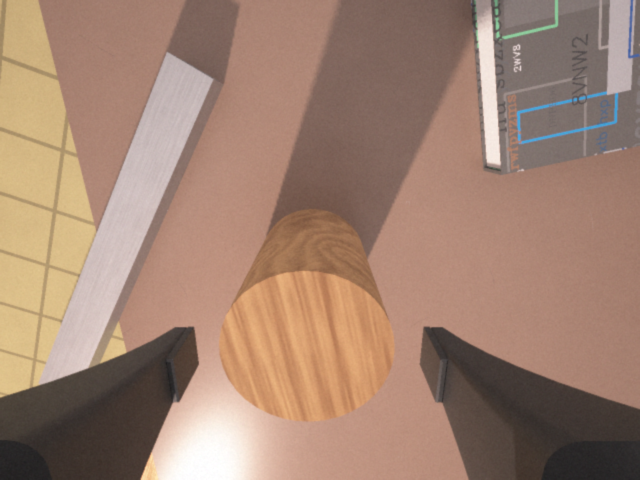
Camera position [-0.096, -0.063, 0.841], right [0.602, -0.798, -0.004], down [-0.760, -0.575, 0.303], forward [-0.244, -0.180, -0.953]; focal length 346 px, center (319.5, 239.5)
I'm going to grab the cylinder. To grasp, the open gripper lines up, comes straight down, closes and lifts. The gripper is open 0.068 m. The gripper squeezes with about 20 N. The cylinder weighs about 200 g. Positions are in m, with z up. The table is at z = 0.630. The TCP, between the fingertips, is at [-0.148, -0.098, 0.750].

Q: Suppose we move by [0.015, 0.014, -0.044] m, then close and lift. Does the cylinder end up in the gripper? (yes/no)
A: no

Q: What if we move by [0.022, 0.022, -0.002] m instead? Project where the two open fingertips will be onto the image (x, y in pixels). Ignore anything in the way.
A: [174, 247] and [415, 247]

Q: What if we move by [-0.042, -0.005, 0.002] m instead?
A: [142, 445] and [348, 446]
